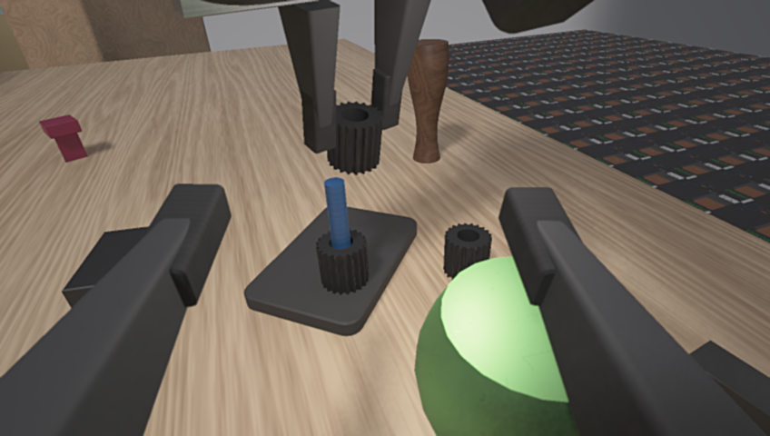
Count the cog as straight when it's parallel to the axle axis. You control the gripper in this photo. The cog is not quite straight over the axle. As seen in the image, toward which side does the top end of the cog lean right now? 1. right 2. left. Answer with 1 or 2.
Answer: 1
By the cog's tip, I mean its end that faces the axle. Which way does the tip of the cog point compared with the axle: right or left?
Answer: Left
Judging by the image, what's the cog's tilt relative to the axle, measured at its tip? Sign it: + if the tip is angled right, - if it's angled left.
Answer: -5°
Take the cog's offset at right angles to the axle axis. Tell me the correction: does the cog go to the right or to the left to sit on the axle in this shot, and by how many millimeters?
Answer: To the left, 10 millimeters
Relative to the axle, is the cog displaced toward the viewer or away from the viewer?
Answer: Away from the viewer
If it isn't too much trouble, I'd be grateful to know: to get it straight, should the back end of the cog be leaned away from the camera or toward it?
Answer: Away
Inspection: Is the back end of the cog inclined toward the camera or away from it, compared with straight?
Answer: The back end is inclined 11° toward the camera.
